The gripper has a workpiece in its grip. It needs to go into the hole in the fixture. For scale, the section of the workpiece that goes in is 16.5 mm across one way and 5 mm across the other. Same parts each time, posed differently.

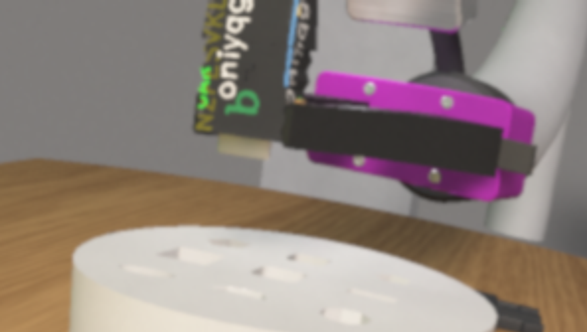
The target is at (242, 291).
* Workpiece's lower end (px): (245, 156)
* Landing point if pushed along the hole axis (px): (230, 288)

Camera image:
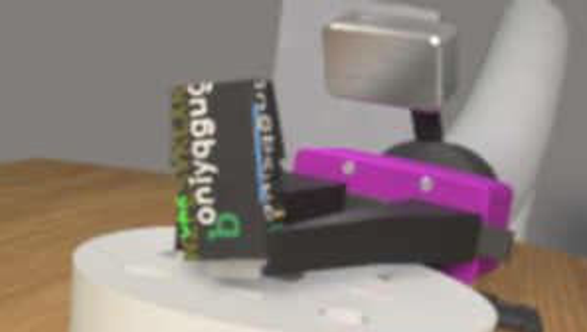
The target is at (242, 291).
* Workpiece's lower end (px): (237, 276)
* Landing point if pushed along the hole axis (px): (234, 296)

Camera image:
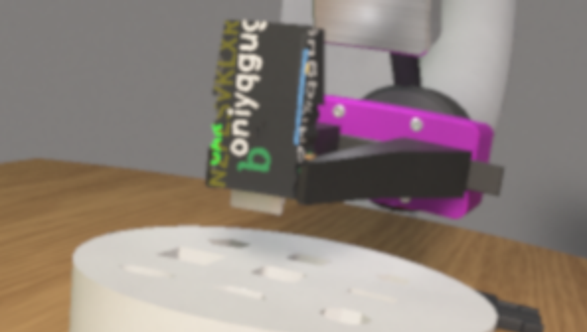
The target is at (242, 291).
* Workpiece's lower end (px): (258, 209)
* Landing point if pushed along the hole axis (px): (248, 287)

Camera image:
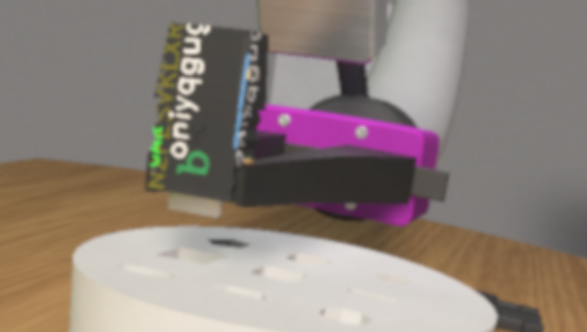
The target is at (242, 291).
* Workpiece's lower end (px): (196, 212)
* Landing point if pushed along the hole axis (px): (189, 280)

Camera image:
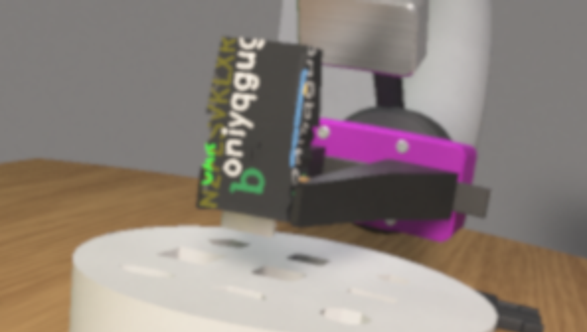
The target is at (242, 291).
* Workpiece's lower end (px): (249, 231)
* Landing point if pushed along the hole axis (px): (242, 291)

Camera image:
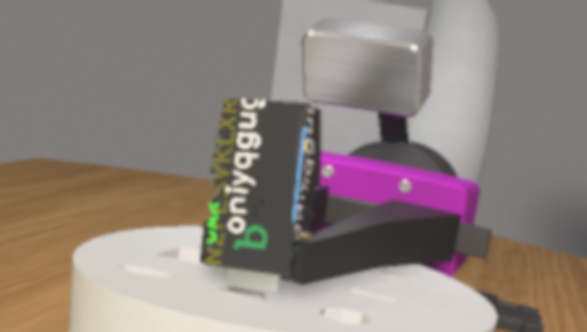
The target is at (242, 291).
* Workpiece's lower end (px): (253, 289)
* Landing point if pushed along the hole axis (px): (252, 293)

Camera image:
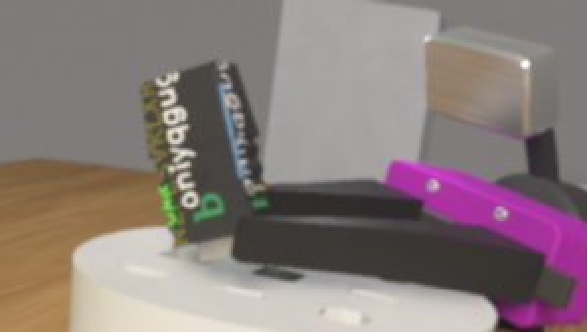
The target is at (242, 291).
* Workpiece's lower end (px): (228, 257)
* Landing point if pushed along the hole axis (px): (224, 291)

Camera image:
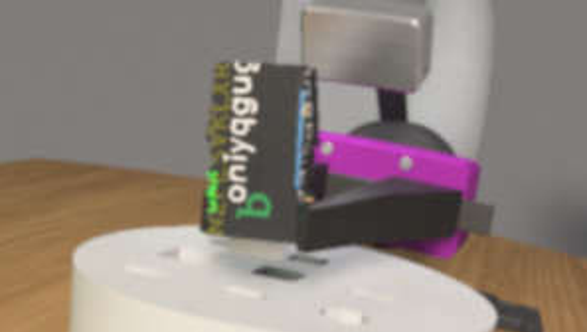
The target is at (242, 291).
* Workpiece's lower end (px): (257, 256)
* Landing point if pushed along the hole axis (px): (252, 295)
